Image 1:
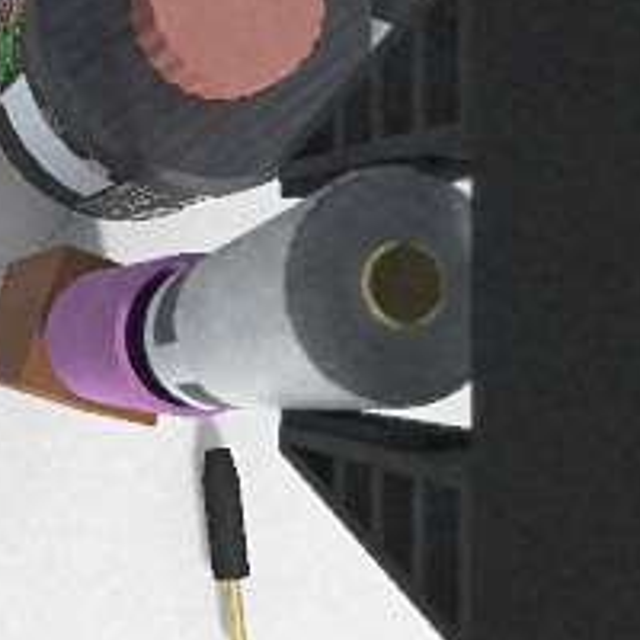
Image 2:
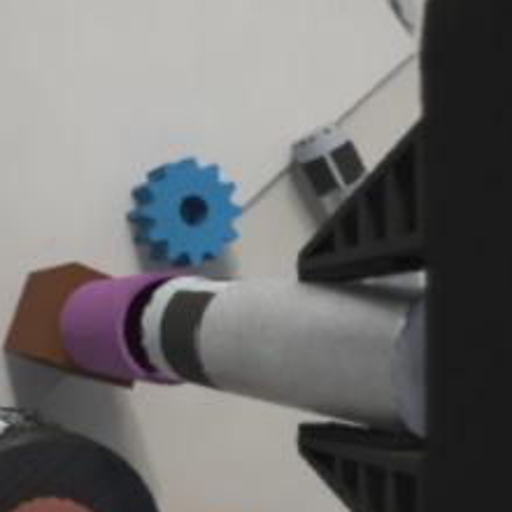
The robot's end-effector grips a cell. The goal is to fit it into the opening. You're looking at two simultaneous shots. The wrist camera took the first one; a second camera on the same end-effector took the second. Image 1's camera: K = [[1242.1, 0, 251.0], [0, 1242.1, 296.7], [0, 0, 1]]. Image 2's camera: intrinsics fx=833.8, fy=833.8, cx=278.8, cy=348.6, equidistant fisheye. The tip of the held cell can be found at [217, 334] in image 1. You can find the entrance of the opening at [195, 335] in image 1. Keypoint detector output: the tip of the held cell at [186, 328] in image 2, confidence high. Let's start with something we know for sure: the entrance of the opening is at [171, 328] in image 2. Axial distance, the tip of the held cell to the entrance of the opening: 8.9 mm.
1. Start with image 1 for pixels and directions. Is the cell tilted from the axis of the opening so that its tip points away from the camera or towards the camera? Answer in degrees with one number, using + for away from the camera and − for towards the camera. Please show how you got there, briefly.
If it were straight, the cell would be seen about 20° from end-on
It's seen about 13° from end-on
Its rear end leans 20 - 13 = 7° towards the camera, so its tip points away from the camera
=> 7
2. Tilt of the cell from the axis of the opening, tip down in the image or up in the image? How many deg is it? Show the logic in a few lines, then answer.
Tip at [217, 334]
50 mm back along its center line: [328, 305]
If it were straight, that would be at [383, 332]
The difference has a component of 27.7 px up in the image
At about 9.84 px/mm, that's 27.7 / 9.84 = 2.8 mm
Its rear end leans asin(2.8 / 50) = 3° that way, so its tip points down in the image
=> 3° down
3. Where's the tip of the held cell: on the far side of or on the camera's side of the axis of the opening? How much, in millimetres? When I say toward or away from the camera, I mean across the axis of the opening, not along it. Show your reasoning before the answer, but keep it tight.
Image 1: tip at [217, 334], opening at [195, 335]
Image 2: tip at [186, 328], opening at [171, 328]
Let g be the gap along the axis, d the offset away from image 1's camera, and s the offset downward in image 1
s ≈ 0.0 mm
In image 1 it looks 3.1 mm out along the axis: 0.32 g + 0.95 d = 3.1
In image 2 it looks 3.1 mm out along the axis: 0.38 g - 0.93 d - 0.02 s = 3.1
Solving: g = 8.8 mm, d = 0.3 mm
=> 0.3 mm to the far side
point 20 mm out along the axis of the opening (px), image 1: [244, 334]
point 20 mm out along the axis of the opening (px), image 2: [211, 329]
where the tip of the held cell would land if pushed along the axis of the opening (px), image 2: [170, 328]
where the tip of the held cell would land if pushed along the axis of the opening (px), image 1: [197, 335]
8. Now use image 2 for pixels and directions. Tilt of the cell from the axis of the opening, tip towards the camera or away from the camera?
towards
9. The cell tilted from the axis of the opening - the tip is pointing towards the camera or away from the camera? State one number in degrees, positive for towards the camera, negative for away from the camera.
7
